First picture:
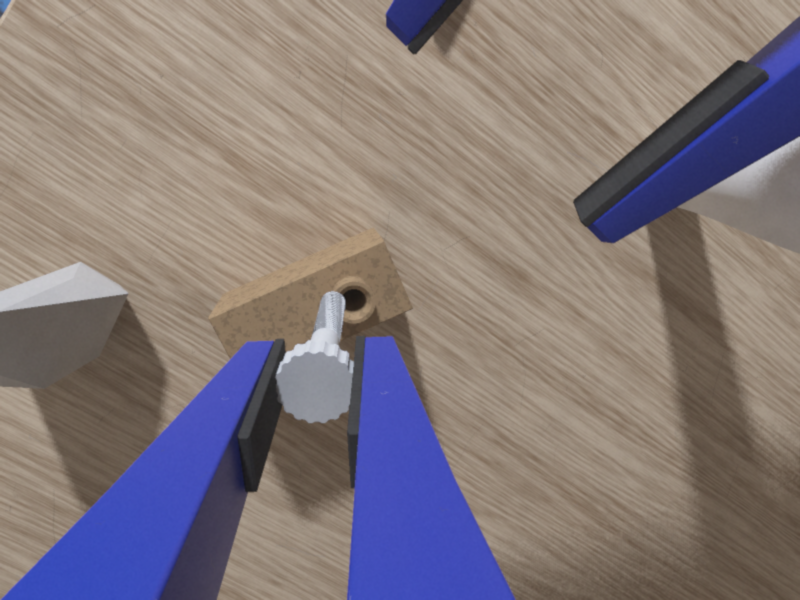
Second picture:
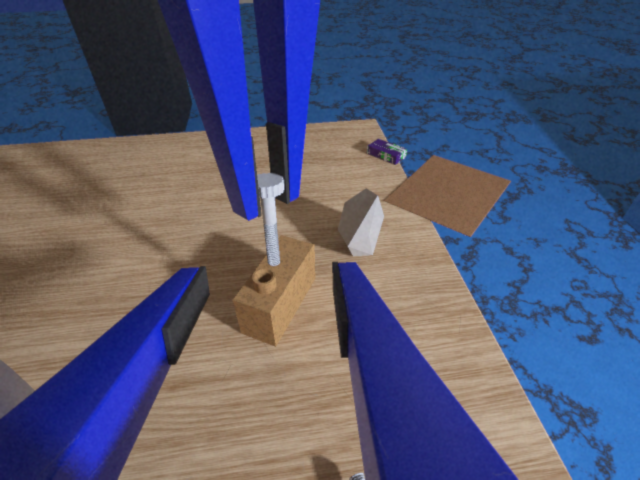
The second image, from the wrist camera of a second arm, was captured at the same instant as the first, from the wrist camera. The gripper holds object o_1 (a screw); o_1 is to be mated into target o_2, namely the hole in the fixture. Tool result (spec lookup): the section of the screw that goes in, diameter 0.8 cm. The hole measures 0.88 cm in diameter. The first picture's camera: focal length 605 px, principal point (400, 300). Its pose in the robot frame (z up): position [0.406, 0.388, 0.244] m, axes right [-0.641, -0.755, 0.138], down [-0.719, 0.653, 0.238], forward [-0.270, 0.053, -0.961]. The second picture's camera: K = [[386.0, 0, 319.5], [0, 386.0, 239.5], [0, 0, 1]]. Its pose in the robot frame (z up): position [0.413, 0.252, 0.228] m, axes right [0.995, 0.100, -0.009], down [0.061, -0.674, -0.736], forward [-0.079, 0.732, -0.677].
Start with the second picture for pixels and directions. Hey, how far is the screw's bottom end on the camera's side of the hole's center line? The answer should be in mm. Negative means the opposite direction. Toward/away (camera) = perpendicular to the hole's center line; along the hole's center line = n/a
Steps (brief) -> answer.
The second picture: tip at (273, 262), hole at (263, 275)
The first picture: tip at (333, 302), hole at (354, 302)
Let g be the gap along the axis, d the offset away from the second picture's camera, and s the offset to the right in the second picture
s ≈ 7.4 mm
In the second picture it looks 7.2 mm out along the axis: 0.68 g + 0.73 d - 0.02 s = 7.2
In the first picture it looks -6.4 mm across the axis (right is positive): -0.72 d - 0.69 s = -6.4
Solving: g = 8.9 mm, d = 1.8 mm
Answer: -1.8
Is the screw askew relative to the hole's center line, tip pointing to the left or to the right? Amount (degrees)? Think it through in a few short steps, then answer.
Tip at (273, 262)
50 mm back along its center line: (266, 188)
If it were straight, that would be at (265, 196)
The difference has a component of 2.4 px to the right
At about 1.86 px/mm, that's 2.4 / 1.86 = 1.3 mm
Its back end leans asin(1.3 / 50) = 1° that way, so its tip points to the left
Answer: 1 degree left
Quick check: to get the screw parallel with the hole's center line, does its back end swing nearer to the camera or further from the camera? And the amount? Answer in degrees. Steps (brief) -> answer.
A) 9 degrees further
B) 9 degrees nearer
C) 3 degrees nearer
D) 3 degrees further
If it were straight, the screw would be seen about 45° from end-on
It's seen about 54° from end-on
Its back end leans 54 - 45 = 9° further from the camera, so its tip points nearer to the camera
Answer: B
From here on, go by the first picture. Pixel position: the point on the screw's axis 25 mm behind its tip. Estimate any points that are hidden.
(326, 334)
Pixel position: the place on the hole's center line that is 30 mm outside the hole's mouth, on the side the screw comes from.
(360, 327)
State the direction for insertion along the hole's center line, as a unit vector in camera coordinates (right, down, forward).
[-0.14, -0.24, 0.96]
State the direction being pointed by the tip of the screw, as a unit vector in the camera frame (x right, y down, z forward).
[-0.03, -0.36, 0.93]
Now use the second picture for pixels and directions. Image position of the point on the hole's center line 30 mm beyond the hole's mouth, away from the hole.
(258, 240)
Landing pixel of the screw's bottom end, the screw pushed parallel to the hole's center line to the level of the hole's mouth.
(275, 271)
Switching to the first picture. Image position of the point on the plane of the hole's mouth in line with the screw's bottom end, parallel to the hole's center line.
(332, 296)
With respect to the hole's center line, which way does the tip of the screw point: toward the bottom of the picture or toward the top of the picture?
Up
